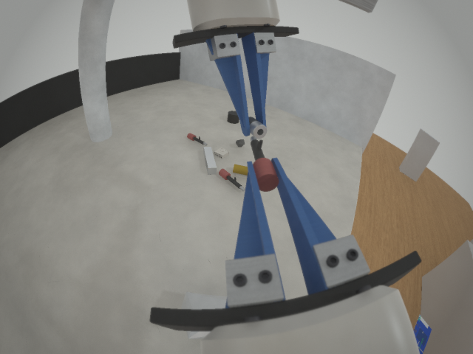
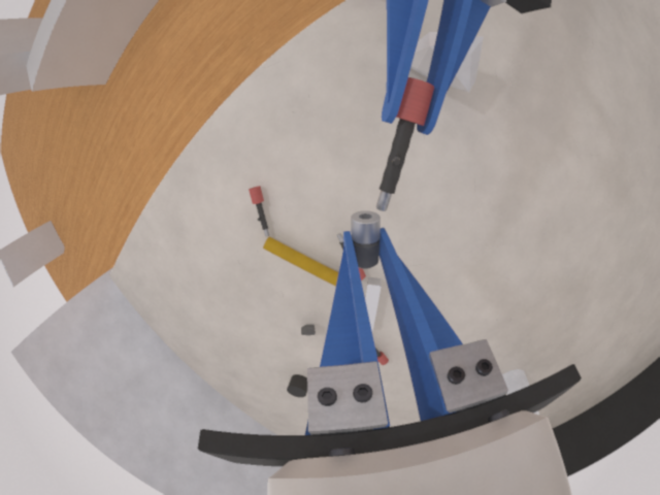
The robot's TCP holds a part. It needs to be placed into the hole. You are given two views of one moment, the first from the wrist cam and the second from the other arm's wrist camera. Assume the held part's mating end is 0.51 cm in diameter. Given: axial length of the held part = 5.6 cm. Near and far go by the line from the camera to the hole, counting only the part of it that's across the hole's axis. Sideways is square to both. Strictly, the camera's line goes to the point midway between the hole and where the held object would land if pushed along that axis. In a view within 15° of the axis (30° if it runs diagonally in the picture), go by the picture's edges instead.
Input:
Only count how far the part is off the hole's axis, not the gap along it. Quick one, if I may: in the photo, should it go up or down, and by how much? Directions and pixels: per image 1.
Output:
Up, 7.9 mm

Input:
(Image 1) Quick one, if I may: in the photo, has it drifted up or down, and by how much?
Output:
Down, 7.9 mm

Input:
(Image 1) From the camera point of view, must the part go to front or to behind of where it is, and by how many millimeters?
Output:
To behind, 2.0 mm

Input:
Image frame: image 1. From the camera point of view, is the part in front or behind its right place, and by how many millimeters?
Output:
In front, 2.0 mm

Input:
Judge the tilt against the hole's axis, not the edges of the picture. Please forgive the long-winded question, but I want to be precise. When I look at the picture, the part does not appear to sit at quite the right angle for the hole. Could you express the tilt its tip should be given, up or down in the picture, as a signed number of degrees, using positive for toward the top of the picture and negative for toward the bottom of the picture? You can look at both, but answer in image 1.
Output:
-12°

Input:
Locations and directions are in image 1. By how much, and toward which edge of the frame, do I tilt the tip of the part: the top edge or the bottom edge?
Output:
12° toward the bottom edge

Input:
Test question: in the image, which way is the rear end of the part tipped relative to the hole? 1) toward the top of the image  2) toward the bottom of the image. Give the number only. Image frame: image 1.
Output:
2

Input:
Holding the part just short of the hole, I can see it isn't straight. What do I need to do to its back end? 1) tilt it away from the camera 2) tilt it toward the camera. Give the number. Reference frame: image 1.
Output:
1

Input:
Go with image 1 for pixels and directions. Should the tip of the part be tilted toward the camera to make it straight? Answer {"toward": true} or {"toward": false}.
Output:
{"toward": true}

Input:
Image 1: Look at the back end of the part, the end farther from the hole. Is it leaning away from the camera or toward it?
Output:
Toward it
